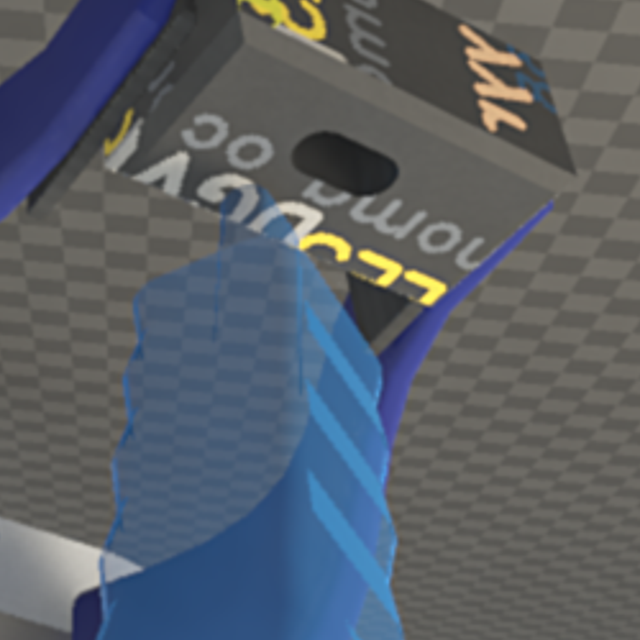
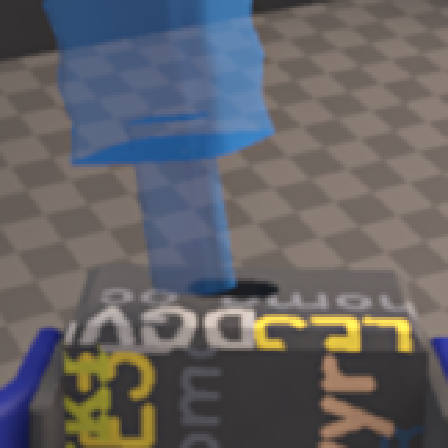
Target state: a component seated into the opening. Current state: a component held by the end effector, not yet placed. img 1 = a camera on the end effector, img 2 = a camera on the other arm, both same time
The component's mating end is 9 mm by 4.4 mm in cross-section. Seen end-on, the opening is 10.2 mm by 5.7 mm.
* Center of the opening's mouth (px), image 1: [345, 164]
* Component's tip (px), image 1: [261, 222]
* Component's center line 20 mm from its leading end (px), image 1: [257, 389]
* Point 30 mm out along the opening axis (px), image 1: [391, 469]
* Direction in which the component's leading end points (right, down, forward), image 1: [0.05, -0.47, 0.88]
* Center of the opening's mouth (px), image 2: [233, 288]
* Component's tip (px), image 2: [194, 288]
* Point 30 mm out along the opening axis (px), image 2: [238, 16]
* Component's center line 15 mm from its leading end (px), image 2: [172, 146]
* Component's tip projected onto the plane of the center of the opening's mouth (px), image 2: [194, 313]
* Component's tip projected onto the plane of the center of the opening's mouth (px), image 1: [259, 198]
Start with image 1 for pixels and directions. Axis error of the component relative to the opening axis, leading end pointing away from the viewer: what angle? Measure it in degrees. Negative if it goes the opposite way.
10
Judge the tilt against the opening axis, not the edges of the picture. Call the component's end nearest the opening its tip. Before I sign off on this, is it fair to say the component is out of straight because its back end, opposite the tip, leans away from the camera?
No
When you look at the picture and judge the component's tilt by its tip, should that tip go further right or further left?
The tip should go further left.
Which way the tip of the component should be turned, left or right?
It should be turned to the left.
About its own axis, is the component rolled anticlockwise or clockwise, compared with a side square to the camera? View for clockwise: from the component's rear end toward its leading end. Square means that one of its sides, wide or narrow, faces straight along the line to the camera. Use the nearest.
Anticlockwise
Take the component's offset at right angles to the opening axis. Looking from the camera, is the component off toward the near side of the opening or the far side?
Far side
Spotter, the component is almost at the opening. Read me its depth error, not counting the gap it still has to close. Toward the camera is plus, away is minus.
-3.0 mm
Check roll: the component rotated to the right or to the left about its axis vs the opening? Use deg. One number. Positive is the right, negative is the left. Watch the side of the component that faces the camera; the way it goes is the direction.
26
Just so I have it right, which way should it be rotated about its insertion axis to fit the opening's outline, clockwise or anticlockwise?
Anticlockwise
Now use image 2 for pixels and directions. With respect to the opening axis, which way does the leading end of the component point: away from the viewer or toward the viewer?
Toward
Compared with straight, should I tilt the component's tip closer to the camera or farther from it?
Farther from the camera.
